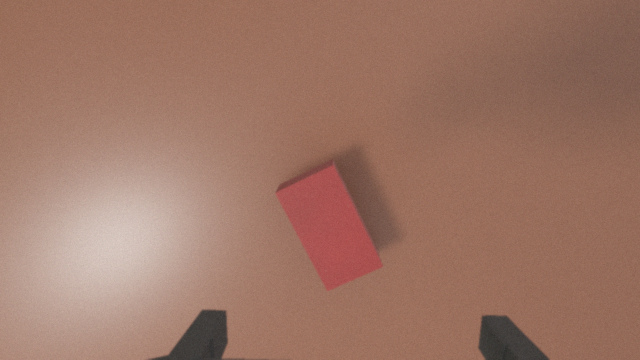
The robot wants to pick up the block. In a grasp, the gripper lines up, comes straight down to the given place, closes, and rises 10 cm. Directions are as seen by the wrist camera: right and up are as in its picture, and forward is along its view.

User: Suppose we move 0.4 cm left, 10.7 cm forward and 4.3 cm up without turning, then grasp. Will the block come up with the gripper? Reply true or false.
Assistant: true

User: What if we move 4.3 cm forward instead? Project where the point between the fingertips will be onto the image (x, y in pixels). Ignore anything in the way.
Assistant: (344, 289)

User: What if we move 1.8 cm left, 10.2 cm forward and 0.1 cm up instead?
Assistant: (308, 257)

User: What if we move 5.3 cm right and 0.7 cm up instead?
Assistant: (518, 306)

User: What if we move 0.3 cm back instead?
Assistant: (353, 333)

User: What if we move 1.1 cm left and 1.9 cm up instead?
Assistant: (317, 271)

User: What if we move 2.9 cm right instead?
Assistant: (443, 329)
